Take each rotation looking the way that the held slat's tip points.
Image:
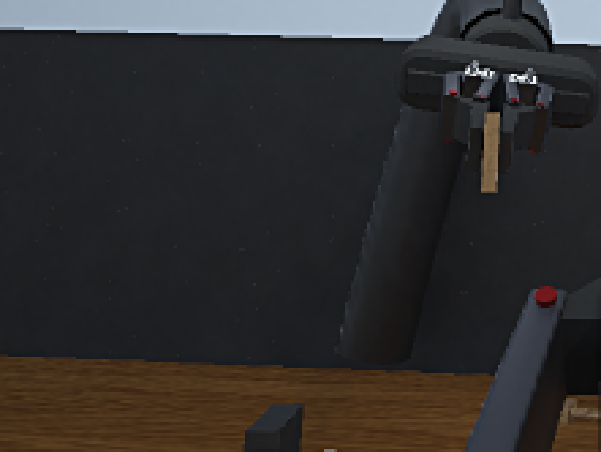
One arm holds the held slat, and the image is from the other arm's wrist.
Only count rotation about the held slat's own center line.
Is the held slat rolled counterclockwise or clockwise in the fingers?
Clockwise
